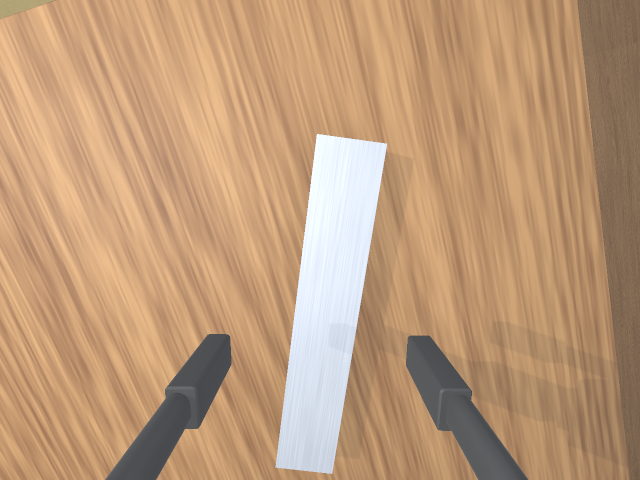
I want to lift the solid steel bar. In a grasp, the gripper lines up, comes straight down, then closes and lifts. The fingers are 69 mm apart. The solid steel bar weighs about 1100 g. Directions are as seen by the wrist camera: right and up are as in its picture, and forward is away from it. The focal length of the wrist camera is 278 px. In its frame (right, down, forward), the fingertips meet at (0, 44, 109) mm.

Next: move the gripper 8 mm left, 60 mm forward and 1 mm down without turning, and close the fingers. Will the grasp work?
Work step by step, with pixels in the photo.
Open fingertips: (250, 313) and (363, 314)
Their height above the table: 7 mm
Way in: clear.
The fingers overlap it by 12 mm from their tips.
Width at the pads: 36 mm
Once gripped, the pads press on it about 5° from head-on.
Weight: about 1100 g
Center of mass: (325, 315), 1 mm horizontally from the middle of where it's gripped
The pads can hold that.
Answer: Yes

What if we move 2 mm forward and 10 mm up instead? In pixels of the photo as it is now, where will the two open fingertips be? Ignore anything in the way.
(232, 324) and (405, 325)

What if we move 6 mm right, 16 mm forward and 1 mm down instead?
(254, 338) and (407, 339)

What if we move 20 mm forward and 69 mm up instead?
(245, 186) and (392, 187)

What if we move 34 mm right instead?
(318, 350) and (493, 351)

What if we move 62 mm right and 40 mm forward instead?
(369, 320) and (497, 321)

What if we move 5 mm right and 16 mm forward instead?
(253, 336) and (407, 337)

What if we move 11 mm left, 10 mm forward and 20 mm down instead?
(213, 386) and (374, 387)
